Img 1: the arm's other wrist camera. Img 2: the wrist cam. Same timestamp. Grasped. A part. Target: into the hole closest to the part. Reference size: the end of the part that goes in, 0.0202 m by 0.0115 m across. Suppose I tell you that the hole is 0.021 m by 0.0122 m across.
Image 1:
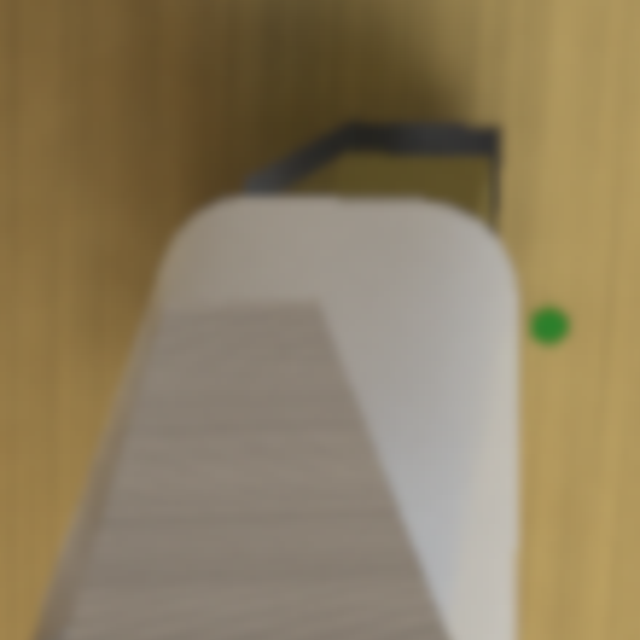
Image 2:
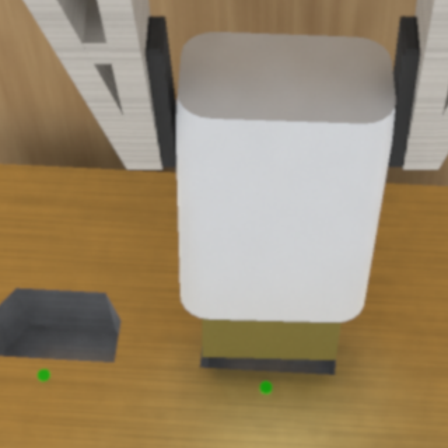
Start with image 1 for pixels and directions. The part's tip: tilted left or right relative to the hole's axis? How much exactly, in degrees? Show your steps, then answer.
Tip at [372, 349]
10 mm back along its center line: [349, 439]
If it were straight, that would be at [378, 449]
The difference has a component of 28.4 px left
At about 21.6 px/mm, that's 28.4 / 21.6 = 1.3 mm
Its rear end leans asin(1.3 / 10) = 7° that way, so its tip points right
So: Right, 7°

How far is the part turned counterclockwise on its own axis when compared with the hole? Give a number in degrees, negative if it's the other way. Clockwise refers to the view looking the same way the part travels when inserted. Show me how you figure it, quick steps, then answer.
Across its tip, its midline runs from [254, 345] to [491, 353]
Matched to the hole, that would run from [254, 339] to [490, 359]
So it's rolled about 3° counterclockwise
So: 3
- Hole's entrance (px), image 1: [366, 319]
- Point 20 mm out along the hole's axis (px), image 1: [378, 521]
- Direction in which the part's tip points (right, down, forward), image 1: [0.11, -0.50, 0.86]
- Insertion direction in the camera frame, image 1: [-0.03, -0.54, 0.84]
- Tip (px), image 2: [269, 328]
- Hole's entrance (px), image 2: [270, 335]
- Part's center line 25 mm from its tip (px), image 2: [276, 223]
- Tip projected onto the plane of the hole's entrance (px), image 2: [269, 337]
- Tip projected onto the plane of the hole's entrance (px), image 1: [370, 321]

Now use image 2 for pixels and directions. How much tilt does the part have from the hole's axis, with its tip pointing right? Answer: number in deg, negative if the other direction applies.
-3

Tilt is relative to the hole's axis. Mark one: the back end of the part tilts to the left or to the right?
right
